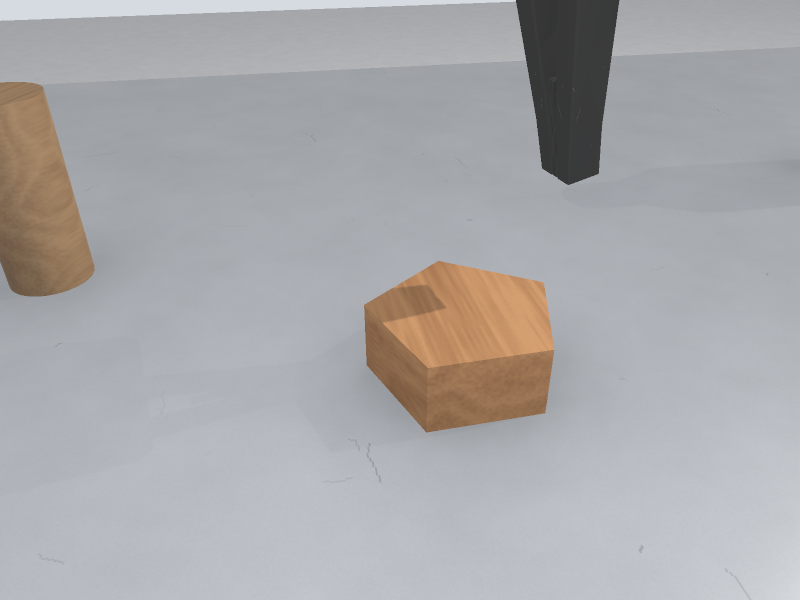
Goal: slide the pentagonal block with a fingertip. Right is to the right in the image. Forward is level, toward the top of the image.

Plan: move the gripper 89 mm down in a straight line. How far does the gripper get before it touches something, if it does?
About 43 mm
